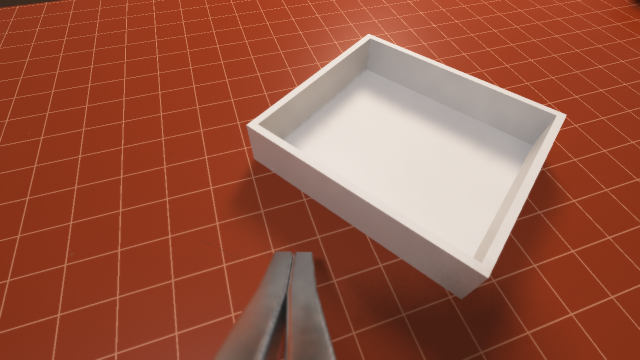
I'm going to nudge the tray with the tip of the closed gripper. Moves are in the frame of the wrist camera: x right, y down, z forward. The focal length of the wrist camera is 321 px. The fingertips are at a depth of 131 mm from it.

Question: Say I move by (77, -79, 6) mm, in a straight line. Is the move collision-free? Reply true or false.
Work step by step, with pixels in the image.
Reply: Path of the gripper's tip: (293, 266) to (473, 77)
Height above the table: 12 mm to 55 mm
After 36 mm, a finger hits the tray at (373, 205).
Answer: false

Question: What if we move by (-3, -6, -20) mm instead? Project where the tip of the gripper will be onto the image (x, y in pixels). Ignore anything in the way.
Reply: (281, 263)

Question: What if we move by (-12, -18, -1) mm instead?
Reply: (262, 222)

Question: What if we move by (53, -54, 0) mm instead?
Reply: (422, 135)

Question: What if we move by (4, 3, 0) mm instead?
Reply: (302, 274)

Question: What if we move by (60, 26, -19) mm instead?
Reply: (459, 353)
